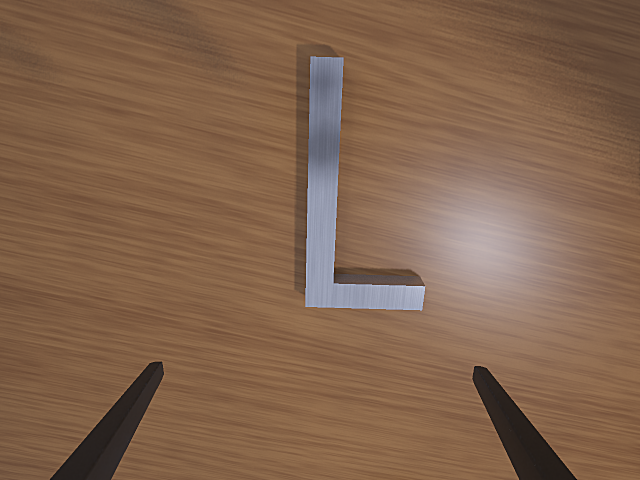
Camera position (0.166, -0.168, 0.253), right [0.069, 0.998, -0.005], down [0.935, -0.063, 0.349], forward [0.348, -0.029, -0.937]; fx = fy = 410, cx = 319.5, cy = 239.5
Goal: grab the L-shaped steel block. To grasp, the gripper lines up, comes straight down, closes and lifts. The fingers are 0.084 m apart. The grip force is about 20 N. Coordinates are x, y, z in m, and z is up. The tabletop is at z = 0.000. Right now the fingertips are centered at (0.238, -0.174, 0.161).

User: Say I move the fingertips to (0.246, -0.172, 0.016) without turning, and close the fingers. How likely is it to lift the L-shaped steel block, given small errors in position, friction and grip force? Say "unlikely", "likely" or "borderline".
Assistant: borderline

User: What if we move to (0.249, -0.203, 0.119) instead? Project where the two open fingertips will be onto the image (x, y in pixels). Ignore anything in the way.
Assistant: (134, 325) and (356, 328)

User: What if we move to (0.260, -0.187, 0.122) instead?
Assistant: (180, 350) and (400, 353)

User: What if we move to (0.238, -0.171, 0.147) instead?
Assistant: (190, 337) and (467, 341)

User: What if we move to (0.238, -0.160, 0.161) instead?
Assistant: (216, 365) and (527, 369)

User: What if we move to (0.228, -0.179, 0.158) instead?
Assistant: (143, 332) and (453, 336)

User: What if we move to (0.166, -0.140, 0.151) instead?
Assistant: (262, 74) and (625, 80)

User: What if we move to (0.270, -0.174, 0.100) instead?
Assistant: (229, 338) and (420, 341)

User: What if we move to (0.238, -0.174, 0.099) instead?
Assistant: (217, 271) and (421, 274)
